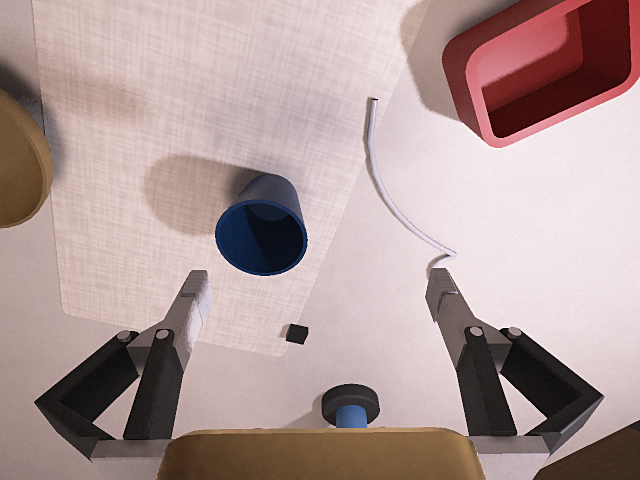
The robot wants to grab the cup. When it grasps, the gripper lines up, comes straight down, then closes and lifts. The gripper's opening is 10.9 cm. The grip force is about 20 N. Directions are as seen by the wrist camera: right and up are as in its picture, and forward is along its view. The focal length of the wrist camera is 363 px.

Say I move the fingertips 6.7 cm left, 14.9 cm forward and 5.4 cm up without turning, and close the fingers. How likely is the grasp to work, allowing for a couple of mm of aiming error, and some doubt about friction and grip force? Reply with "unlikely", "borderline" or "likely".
borderline

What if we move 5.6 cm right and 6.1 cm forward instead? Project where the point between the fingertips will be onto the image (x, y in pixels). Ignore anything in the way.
[402, 273]

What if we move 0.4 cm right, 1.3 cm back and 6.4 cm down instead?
[327, 424]

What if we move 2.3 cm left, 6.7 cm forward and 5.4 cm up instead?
[286, 194]

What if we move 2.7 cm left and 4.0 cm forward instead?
[276, 276]
